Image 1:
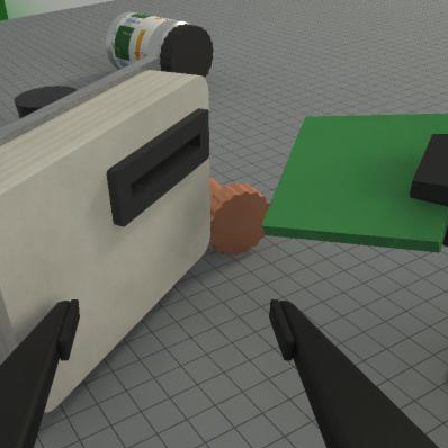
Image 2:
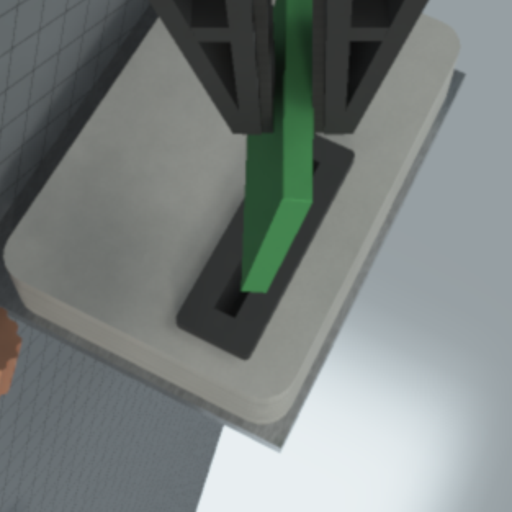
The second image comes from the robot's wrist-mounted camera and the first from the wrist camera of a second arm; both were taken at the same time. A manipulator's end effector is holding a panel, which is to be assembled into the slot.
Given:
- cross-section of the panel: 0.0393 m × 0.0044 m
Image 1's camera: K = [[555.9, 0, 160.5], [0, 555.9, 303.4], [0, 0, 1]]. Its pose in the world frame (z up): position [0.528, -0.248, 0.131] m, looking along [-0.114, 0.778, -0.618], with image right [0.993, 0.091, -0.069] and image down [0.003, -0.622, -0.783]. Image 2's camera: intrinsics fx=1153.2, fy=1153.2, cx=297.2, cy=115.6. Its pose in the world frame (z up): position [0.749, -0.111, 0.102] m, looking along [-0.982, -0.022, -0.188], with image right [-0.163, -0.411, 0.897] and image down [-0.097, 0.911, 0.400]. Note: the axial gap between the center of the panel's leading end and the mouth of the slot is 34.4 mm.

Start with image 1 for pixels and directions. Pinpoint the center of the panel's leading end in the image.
(285, 174)
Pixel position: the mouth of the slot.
(168, 164)
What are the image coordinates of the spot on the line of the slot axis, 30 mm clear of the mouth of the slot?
(260, 182)
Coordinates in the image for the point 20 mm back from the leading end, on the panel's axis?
(358, 176)
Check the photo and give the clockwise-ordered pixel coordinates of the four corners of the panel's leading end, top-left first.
(305, 116), (308, 127), (265, 235), (260, 225)
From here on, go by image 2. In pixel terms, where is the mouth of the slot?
(269, 232)
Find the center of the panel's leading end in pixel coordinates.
(256, 187)
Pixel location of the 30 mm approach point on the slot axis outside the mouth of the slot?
(271, 167)
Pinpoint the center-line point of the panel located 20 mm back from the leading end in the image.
(274, 141)
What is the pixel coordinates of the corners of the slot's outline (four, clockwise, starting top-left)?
(300, 153), (320, 162), (235, 318), (213, 308)
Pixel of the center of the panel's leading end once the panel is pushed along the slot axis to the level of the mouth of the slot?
(255, 261)
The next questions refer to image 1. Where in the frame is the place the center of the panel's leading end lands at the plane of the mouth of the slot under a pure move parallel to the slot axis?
(180, 154)
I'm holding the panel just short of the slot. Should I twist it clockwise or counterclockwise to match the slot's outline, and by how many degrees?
Clockwise, 26 degrees.
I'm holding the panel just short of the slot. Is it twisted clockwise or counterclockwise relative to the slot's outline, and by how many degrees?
Counterclockwise, 26 degrees.
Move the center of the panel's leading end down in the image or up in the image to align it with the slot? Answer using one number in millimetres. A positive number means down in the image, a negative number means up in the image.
3.5
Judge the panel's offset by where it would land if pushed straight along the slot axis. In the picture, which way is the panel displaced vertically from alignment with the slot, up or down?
Up
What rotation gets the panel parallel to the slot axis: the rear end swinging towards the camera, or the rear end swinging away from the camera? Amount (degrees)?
4° away
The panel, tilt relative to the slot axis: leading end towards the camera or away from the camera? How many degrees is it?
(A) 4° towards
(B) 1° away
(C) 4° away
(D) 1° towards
C
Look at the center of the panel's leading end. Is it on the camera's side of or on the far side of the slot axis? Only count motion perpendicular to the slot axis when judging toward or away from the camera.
Far side
